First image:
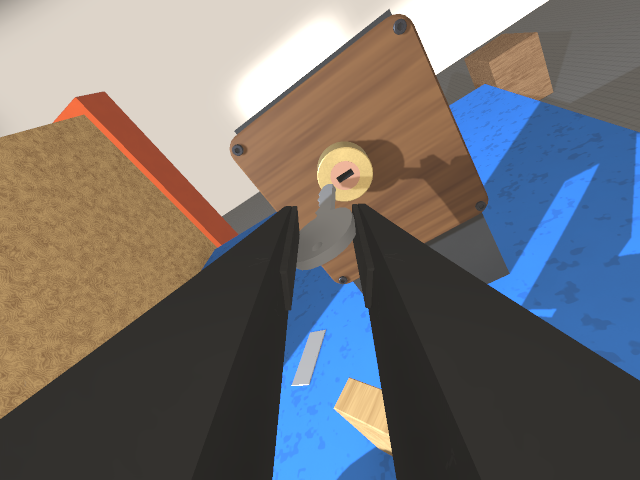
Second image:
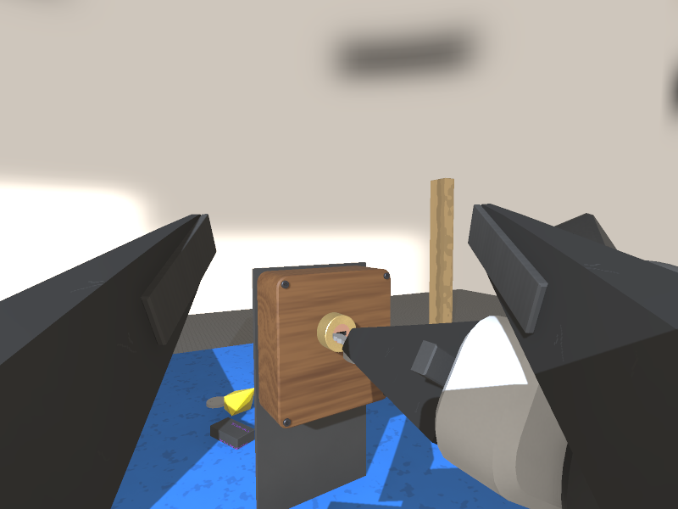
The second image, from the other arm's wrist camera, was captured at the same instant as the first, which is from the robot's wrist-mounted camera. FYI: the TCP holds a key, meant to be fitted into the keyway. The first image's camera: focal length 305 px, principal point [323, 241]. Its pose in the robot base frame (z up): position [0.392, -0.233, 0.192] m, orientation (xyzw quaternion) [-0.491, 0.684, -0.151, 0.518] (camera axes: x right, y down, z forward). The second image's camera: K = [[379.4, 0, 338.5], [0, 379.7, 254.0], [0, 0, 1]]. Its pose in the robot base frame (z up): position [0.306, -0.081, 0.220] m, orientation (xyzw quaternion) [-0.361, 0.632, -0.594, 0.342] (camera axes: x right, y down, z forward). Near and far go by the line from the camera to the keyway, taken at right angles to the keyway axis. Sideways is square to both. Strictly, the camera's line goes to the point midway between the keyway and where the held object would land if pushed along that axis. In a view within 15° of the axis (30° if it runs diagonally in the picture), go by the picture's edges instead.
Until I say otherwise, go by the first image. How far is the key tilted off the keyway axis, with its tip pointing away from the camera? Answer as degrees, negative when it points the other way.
-3

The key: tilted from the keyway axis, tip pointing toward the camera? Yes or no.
yes

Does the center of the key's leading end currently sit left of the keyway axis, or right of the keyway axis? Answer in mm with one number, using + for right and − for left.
-9

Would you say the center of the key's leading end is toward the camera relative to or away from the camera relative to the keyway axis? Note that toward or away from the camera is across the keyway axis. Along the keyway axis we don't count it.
away

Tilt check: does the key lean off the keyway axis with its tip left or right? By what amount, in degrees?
right, 4°

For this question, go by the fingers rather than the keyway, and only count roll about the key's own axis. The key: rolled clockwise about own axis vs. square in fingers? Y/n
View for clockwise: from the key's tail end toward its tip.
no
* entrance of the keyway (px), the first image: [345, 175]
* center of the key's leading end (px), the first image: [327, 187]
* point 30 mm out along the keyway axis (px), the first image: [351, 200]
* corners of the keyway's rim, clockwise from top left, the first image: [336, 177], [350, 168], [354, 173], [339, 183]
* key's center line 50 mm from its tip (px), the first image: [320, 252]
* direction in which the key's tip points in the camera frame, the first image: [0.06, -0.56, 0.83]
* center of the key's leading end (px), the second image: [334, 335]
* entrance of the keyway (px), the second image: [341, 333]
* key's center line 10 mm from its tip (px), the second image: [341, 339]
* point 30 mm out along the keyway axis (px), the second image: [367, 344]
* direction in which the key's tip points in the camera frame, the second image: [-0.45, -0.07, 0.89]
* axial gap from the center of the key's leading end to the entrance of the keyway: 5 mm
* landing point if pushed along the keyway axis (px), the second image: [330, 333]
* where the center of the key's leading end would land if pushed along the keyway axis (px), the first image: [326, 183]
